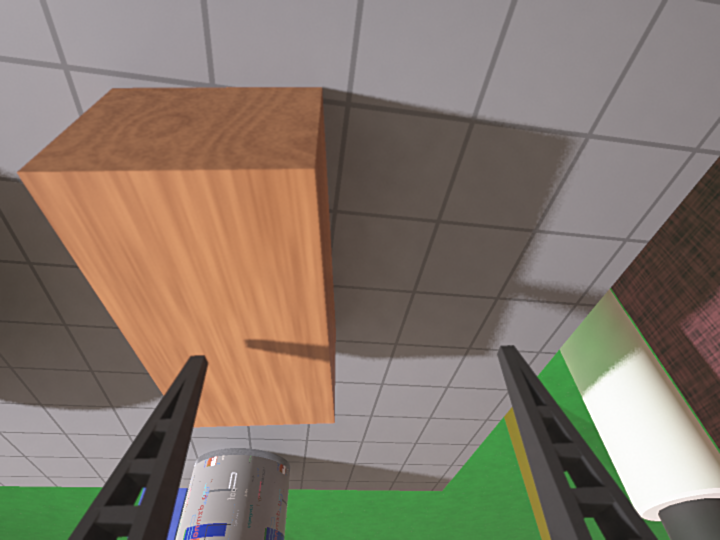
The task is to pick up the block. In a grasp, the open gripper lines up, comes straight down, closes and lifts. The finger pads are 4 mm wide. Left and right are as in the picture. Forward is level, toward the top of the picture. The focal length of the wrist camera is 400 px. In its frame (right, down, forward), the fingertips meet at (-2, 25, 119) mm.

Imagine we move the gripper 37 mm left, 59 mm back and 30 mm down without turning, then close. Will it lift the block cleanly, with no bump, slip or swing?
Yes

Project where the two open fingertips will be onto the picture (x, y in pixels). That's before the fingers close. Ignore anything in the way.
(175, 380) and (368, 374)

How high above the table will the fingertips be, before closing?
27 mm

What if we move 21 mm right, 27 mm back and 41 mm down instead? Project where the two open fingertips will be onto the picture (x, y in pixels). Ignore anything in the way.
(299, 309) and (505, 303)

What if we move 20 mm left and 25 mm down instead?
(164, 298) and (421, 290)

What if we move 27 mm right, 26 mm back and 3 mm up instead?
(305, 409) and (560, 400)
